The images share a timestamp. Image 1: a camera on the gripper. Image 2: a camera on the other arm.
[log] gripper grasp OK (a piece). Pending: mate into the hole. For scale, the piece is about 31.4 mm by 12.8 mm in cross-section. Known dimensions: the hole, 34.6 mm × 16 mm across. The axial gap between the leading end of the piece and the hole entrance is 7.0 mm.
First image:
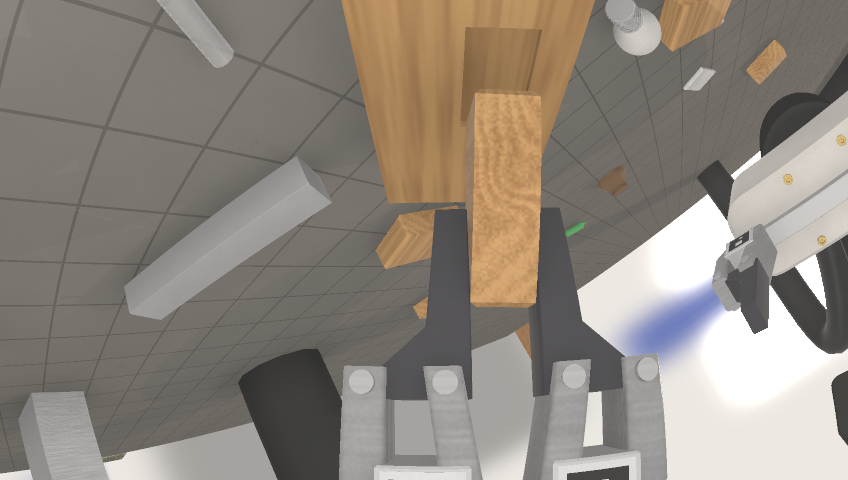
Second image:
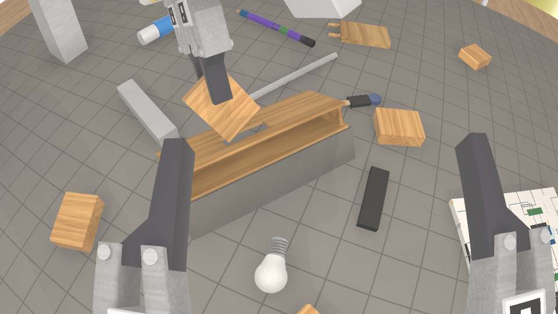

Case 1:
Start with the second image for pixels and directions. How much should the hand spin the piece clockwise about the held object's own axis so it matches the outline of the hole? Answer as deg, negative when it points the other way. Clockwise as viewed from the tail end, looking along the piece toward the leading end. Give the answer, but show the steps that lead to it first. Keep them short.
Across its leading end, its midline runs from (228, 139) to (256, 108)
Matched to the hole, that would run from (228, 139) to (256, 108)
So it's rolled about 0°
Answer: 0
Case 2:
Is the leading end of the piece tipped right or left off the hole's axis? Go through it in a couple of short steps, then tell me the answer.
Leading end at (242, 124)
30 mm back along its center line: (212, 94)
If it were straight, that would be at (230, 83)
The difference has a component of 20.8 px left
At about 1.55 px/mm, that's 20.8 / 1.55 = 13.4 mm
Its tail end leans asin(13.4 / 30) = 27° that way, so its leading end points right
Answer: Right
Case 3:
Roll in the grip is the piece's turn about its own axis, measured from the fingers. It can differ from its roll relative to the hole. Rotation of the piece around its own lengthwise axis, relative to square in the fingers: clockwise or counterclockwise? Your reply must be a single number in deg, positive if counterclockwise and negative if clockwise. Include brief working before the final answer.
Across its leading end, its midline runs from (228, 139) to (256, 108)
Square in the fingers, that would run from (228, 139) to (256, 108)
So it's rolled about 0°
Answer: 0
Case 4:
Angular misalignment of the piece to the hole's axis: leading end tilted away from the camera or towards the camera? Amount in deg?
Away, 6°
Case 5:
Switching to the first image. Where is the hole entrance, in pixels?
(496, 83)
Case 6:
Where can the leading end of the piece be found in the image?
(498, 105)
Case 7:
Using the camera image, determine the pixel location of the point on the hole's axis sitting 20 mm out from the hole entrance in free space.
(504, 153)
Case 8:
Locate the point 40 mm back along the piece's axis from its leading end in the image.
(494, 282)
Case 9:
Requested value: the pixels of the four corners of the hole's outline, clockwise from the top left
(465, 27), (542, 29), (519, 127), (460, 126)
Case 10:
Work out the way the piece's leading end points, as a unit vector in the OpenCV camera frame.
[0.02, -1.00, -0.09]
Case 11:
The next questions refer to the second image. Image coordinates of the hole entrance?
(245, 133)
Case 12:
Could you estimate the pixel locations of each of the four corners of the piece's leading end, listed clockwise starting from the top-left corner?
(253, 107), (259, 109), (230, 141), (225, 137)
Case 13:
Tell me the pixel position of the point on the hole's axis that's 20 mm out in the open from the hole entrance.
(237, 106)
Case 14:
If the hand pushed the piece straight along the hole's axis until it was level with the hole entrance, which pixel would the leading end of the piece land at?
(245, 133)
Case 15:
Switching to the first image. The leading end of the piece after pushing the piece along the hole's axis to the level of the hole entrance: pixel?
(495, 83)
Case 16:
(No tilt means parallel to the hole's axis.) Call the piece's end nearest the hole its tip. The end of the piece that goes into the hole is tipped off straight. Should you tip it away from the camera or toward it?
away
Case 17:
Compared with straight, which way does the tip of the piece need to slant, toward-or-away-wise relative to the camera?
Away from the camera
